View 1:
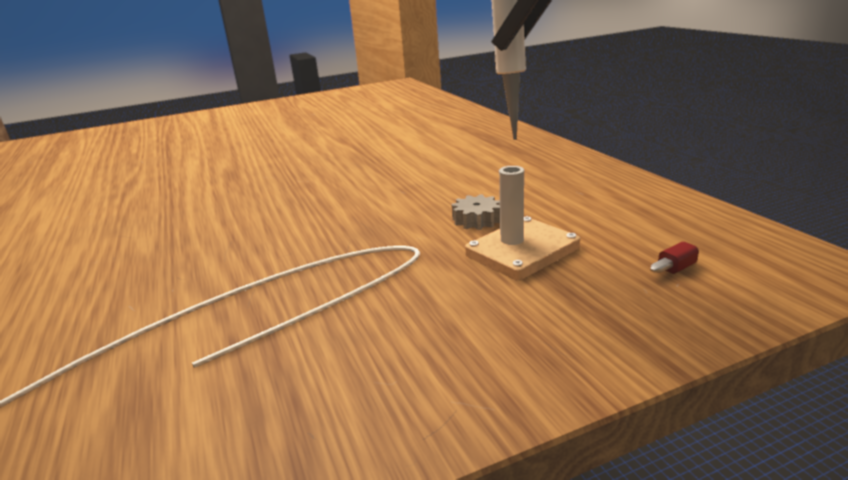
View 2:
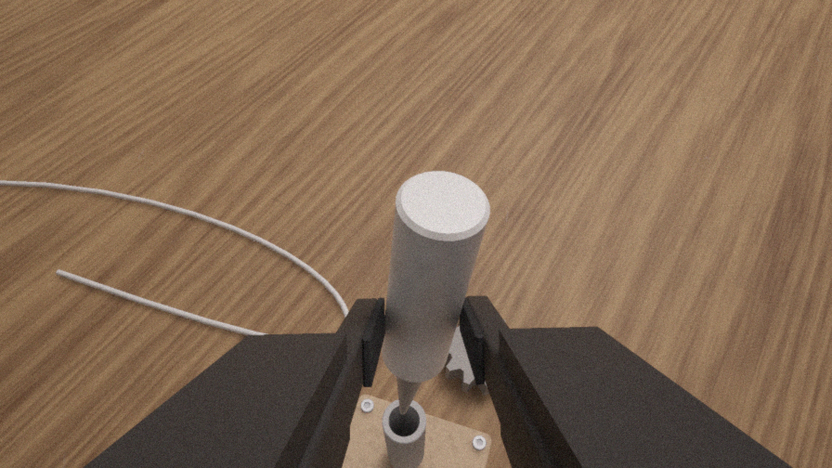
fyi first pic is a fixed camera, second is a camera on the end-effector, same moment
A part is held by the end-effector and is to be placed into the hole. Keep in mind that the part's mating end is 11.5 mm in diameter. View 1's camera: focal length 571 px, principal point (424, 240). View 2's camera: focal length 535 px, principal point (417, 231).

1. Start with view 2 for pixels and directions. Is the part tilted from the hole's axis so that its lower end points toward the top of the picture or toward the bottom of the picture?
down

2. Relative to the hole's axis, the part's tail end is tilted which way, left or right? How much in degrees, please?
right, 5 degrees

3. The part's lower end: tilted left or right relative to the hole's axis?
left

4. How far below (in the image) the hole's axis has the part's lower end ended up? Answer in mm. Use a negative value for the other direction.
3

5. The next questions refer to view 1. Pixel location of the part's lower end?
(515, 139)

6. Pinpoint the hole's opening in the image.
(511, 169)

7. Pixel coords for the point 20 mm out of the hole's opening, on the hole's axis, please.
(511, 141)

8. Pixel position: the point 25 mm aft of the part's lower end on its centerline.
(512, 101)

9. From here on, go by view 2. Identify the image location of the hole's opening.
(404, 420)

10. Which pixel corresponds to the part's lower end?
(403, 411)

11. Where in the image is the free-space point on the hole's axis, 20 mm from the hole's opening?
(403, 404)

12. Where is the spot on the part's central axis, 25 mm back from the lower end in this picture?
(409, 380)

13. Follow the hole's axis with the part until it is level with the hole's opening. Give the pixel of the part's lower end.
(404, 427)

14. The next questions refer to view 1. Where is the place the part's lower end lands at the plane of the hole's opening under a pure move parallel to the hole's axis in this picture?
(515, 170)
